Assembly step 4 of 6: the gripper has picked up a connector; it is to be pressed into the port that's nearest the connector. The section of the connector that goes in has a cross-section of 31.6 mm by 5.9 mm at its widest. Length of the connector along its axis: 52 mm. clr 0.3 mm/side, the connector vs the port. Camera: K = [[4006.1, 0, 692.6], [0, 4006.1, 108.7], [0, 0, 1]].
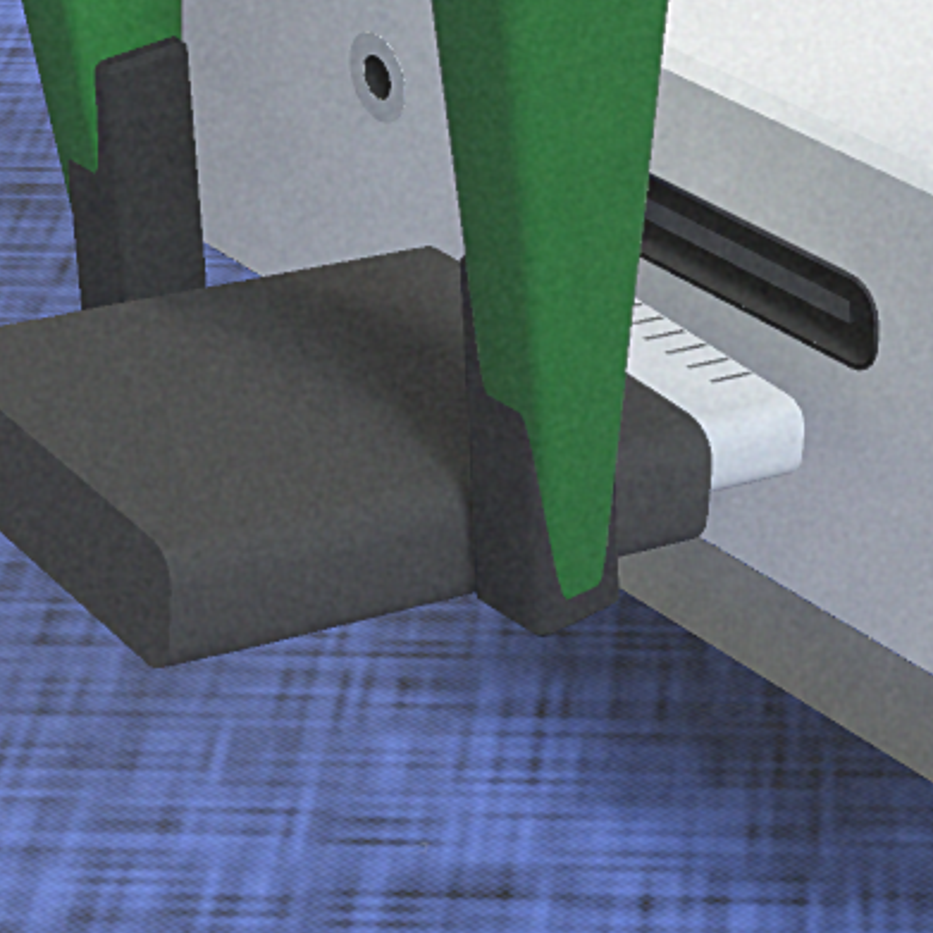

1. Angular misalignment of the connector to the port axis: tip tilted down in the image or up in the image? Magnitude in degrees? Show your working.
Tip at [675, 360]
50 mm back along its center line: [57, 493]
If it were straight, that would be at [89, 587]
The difference has a component of 100.3 px up in the image
At about 15.25 px/mm, that's 100.3 / 15.25 = 6.6 mm
Its tail end leans asin(6.6 / 50) = 8° that way, so its tip points down in the image
Answer: Down, 8°
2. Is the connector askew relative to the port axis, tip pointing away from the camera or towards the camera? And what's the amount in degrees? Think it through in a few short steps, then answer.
If it were straight, the connector would be seen about 55° from end-on
It's seen about 56° from end-on
Its tail end leans 56 - 55 = 1° away from the camera, so its tip points towards the camera
Answer: Towards, 1°
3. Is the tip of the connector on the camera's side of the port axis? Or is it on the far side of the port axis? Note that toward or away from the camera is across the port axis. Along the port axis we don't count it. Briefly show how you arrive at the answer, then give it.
Tip at [675, 360], port at [724, 255]
Gap along the axis ≈ 4.5 mm
Pushed straight in, it lands at [722, 341]
Its miss has a component of 32.7 px away from the camera
Scale that way ≈ 7.95 px/mm
Offset = 32.7 / 7.95 = 4.1 mm
Answer: Far side
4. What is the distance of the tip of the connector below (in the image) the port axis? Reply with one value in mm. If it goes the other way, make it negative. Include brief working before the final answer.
Tip at [675, 360], port at [724, 255]
Gap along the axis ≈ 4.5 mm
Pushed straight in, it lands at [722, 341]
Its miss has a component of 79.6 px down in the image
Scale that way ≈ 13.69 px/mm
Offset = 79.6 / 13.69 = 5.8 mm
Answer: +5.8
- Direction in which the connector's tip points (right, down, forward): [0.81, -0.14, 0.57]
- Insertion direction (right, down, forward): [0.76, -0.26, 0.59]
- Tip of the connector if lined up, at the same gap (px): [677, 273]
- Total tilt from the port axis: 8°
